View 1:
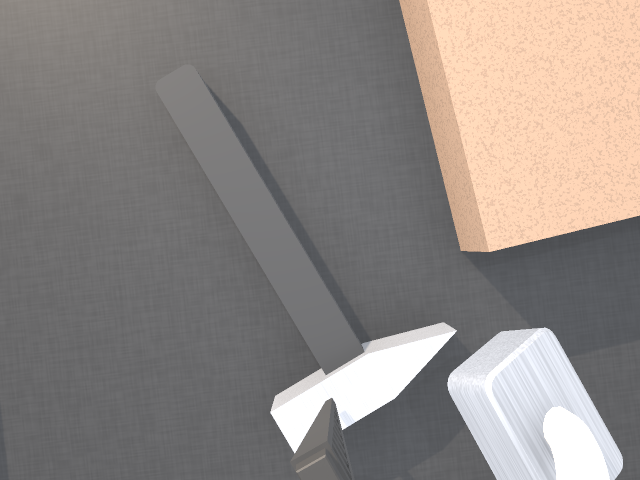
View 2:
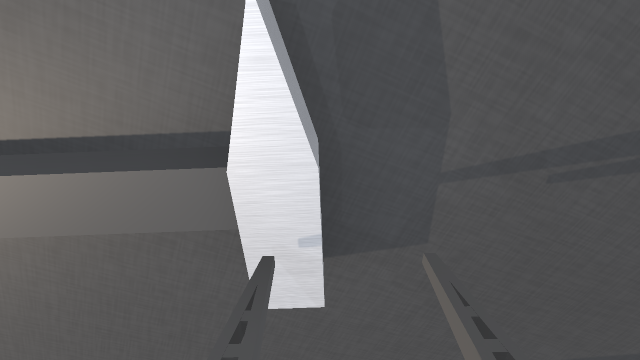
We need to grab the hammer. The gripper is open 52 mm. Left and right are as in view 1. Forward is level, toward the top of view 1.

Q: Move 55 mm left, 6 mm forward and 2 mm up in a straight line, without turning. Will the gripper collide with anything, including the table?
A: No.
